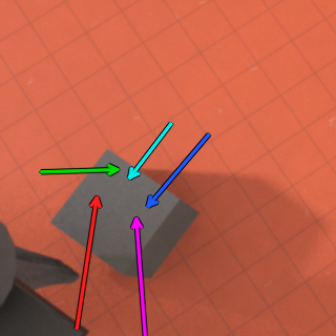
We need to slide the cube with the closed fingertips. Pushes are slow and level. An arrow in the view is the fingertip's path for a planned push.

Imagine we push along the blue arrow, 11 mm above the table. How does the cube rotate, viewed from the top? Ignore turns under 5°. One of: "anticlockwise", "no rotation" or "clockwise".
no rotation
